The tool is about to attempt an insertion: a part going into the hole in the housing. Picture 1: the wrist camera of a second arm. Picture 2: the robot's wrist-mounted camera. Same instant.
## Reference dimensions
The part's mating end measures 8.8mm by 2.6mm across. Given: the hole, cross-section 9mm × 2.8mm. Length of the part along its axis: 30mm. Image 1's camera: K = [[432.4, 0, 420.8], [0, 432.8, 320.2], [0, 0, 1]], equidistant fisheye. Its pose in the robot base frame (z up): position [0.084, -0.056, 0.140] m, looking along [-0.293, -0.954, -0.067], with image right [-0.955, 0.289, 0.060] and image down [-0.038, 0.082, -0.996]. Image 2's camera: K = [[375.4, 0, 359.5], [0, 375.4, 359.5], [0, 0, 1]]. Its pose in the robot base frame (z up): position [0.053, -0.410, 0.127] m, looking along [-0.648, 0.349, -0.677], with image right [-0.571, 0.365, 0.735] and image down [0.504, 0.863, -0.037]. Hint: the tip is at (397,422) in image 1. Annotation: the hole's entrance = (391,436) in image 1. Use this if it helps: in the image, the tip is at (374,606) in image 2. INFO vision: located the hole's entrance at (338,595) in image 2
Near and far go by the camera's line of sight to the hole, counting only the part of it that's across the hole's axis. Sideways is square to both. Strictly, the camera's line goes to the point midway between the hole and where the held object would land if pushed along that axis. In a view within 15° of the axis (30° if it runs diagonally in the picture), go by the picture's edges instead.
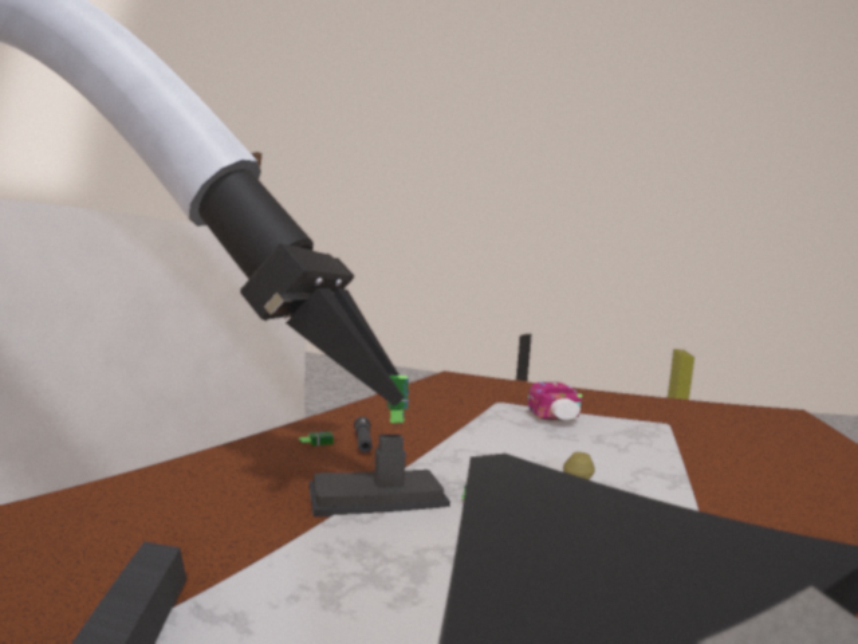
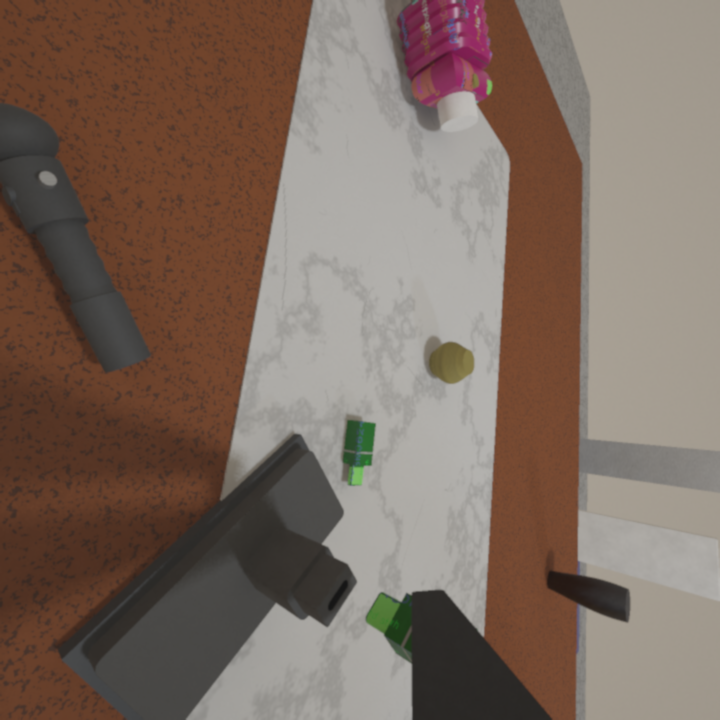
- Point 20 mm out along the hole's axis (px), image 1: (392,406)
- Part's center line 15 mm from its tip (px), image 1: (397,399)
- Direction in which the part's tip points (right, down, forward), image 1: [-0.03, 1.00, 0.07]
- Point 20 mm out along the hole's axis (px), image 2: (393,625)
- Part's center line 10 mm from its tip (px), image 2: (402,623)
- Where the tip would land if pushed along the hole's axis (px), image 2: (347,592)
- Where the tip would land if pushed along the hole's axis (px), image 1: (396,437)
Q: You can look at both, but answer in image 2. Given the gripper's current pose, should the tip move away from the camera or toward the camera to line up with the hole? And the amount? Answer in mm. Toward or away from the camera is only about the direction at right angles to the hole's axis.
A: Toward, 4 mm
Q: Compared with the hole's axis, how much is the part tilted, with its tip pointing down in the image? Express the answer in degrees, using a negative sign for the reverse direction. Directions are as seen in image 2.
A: -2
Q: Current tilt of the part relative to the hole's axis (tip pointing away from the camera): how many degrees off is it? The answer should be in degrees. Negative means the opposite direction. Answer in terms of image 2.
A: 1
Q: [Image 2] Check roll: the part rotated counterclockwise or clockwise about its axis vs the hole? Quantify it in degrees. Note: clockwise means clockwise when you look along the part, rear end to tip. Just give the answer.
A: Counterclockwise, 3 deg
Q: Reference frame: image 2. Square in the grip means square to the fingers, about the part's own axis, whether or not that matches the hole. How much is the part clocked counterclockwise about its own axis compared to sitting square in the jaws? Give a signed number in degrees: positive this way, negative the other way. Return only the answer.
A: 29
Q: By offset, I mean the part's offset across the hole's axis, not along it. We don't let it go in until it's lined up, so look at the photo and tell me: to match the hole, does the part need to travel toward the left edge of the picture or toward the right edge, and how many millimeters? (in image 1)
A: Toward the left edge, 3 mm
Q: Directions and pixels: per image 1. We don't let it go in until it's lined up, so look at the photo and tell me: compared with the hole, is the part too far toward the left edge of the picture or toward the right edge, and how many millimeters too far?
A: Toward the right edge, 3 mm
